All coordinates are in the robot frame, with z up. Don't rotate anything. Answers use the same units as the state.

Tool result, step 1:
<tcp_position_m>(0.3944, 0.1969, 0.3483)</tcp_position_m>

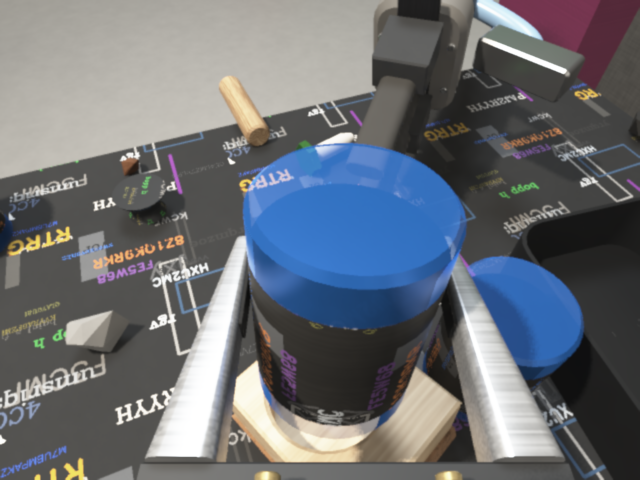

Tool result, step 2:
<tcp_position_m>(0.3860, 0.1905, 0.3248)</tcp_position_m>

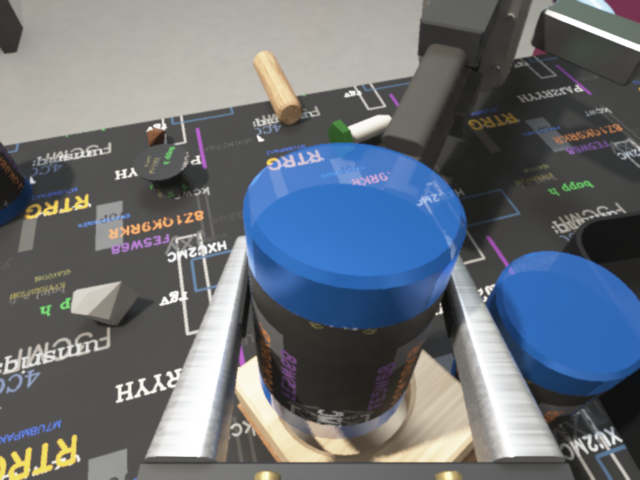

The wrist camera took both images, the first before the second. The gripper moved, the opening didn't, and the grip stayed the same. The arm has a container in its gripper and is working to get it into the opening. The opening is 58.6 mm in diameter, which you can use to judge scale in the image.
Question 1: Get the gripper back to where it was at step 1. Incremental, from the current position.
(0.0084, 0.0064, 0.0235)
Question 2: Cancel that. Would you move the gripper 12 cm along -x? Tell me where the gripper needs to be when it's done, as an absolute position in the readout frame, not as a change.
(0.2660, 0.1905, 0.3248)
